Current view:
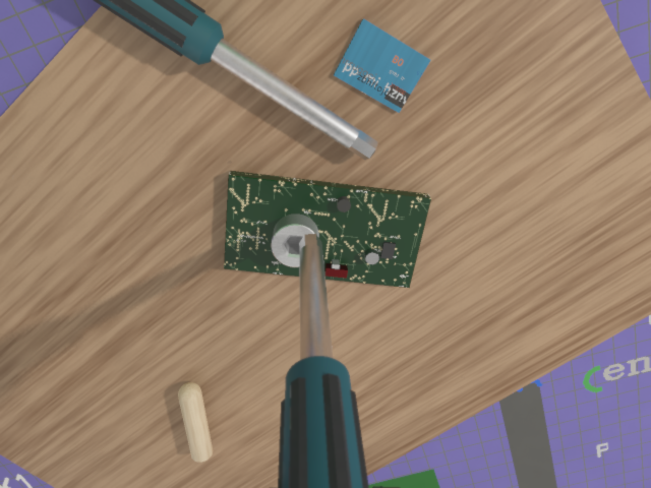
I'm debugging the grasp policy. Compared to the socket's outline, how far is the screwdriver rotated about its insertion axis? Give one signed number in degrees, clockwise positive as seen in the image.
-8°

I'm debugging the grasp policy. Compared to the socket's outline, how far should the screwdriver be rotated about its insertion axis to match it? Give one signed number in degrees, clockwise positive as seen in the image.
8°

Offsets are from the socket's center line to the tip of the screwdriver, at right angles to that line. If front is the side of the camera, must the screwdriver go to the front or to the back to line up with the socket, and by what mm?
To the back, 7.5 mm.

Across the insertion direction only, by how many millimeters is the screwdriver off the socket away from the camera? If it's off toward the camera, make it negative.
-7.5 mm

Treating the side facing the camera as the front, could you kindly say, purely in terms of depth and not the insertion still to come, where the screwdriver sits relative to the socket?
In front of it

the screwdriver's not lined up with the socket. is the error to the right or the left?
to the right

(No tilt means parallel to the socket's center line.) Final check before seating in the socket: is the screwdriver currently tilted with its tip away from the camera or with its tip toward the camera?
It is tilted with its tip 3° toward the camera.

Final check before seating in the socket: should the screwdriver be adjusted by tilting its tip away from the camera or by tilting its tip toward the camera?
It should be adjusted by tilting its tip 3° away from the camera.
